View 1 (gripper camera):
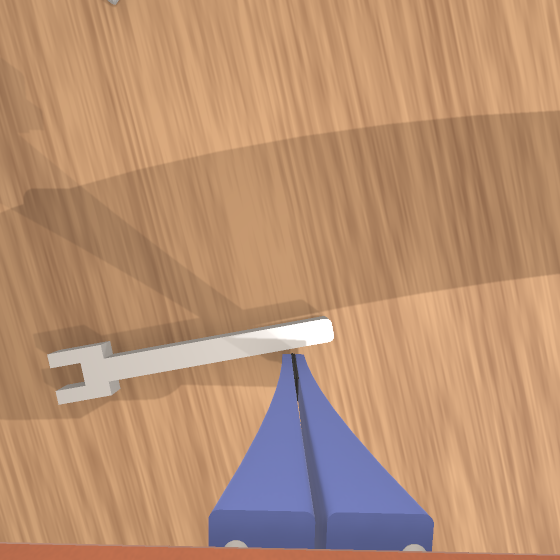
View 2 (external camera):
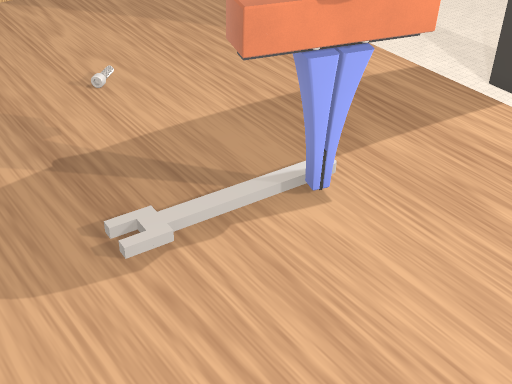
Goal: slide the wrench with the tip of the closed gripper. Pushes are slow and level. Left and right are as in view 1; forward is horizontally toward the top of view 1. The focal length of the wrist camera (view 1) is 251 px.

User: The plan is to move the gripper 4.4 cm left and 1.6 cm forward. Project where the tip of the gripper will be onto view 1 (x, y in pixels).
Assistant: (224, 338)

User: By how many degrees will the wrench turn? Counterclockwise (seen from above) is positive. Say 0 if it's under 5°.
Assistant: 14
